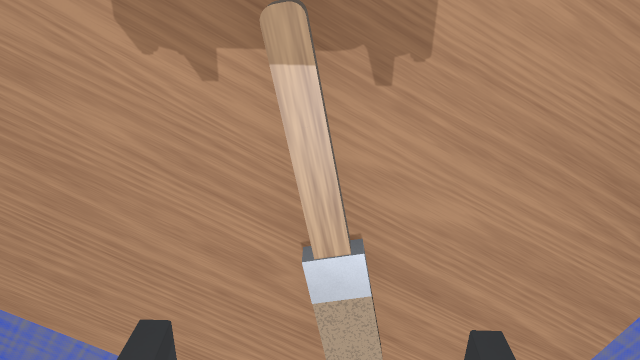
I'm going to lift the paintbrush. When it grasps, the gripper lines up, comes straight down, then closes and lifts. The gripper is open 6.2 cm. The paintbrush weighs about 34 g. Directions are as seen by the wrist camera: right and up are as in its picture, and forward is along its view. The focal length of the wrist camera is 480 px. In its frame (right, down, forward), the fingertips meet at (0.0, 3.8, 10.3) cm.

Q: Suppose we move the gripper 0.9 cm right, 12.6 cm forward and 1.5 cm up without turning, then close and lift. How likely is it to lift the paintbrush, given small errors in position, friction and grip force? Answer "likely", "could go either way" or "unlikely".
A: likely
